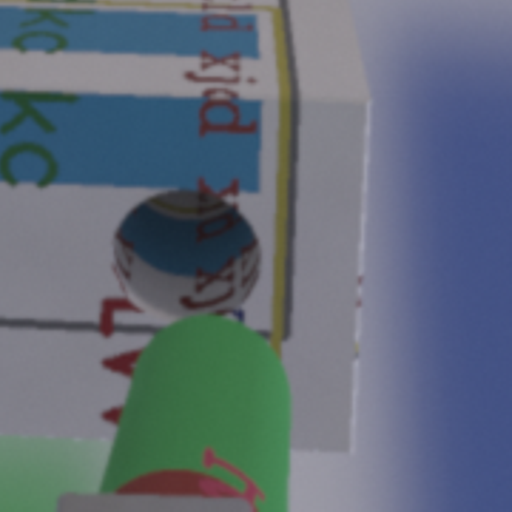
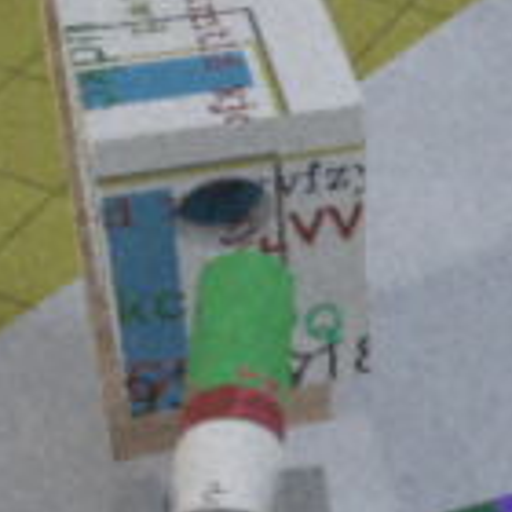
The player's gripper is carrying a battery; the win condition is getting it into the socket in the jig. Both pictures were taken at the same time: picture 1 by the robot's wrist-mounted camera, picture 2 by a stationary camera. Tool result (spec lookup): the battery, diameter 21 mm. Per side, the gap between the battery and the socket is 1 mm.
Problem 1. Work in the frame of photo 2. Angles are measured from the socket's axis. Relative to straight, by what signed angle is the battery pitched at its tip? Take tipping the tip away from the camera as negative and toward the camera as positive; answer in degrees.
+2°
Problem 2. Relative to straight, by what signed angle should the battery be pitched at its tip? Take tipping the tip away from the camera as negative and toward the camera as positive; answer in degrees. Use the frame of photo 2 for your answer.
-2°
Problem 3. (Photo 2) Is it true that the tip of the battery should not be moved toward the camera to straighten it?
Yes
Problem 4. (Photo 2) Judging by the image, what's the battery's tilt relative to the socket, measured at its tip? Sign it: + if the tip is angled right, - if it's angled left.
16°
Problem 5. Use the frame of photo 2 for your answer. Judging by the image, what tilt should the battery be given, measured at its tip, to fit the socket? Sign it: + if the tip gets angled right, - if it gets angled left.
-16°
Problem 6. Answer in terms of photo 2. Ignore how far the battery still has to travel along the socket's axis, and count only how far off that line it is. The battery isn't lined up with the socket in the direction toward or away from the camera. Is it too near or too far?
Too near
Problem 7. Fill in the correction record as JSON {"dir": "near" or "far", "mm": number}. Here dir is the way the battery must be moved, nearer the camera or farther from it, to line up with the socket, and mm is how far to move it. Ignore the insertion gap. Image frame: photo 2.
{"dir": "far", "mm": 3.9}
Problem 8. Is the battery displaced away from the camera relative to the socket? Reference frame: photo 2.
No
